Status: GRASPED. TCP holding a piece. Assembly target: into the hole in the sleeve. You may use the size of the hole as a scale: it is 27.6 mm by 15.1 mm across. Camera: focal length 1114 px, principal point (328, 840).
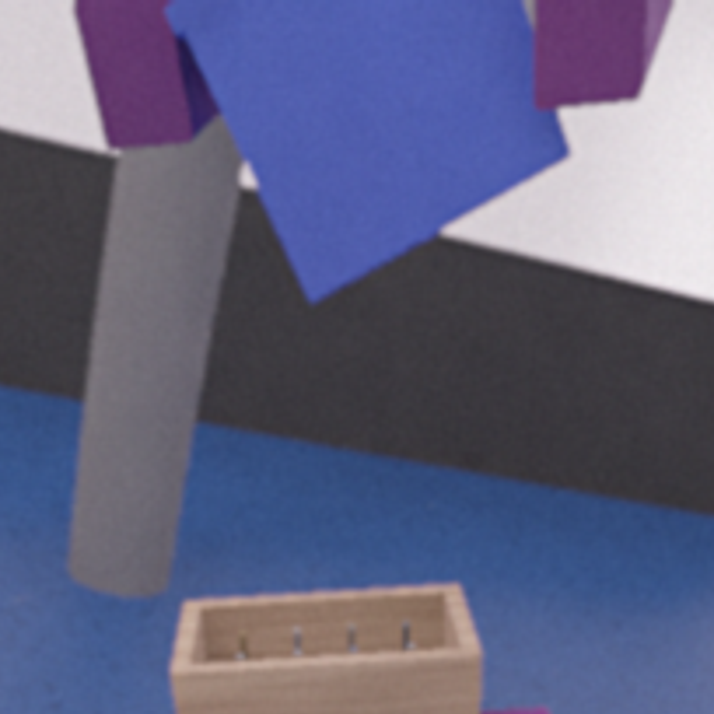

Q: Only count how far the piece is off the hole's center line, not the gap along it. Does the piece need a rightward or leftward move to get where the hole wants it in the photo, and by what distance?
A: Leftward, 12.3 mm

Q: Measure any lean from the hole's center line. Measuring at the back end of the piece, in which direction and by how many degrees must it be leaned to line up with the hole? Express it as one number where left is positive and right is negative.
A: -23.7°

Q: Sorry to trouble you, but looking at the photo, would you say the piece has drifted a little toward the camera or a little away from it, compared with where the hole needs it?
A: away
